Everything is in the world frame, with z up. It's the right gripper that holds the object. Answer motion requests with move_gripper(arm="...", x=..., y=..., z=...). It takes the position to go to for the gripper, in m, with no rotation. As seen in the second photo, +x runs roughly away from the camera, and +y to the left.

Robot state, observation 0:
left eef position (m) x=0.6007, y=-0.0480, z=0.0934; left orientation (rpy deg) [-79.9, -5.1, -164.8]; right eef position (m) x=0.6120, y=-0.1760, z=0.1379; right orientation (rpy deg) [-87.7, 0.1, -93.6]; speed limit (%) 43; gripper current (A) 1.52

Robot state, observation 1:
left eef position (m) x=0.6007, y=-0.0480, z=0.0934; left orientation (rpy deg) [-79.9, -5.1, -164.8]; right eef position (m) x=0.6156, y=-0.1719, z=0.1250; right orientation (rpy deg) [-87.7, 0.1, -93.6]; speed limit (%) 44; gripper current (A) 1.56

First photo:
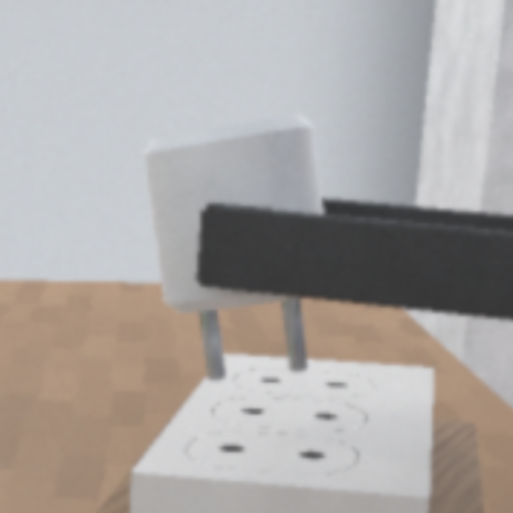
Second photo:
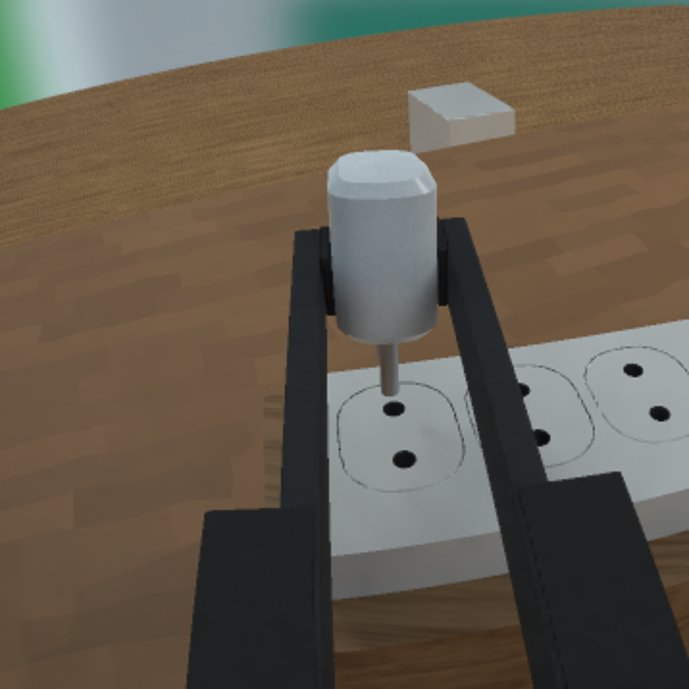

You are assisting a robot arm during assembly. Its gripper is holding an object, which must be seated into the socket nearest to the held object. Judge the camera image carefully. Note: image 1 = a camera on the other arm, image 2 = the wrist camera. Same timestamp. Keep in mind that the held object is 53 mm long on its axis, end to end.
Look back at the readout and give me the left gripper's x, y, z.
x=0.6007, y=-0.0480, z=0.0934

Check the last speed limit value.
44%

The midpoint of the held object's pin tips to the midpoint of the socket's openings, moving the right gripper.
move_gripper(arm="right", x=0.6116, y=-0.1735, z=0.1069)
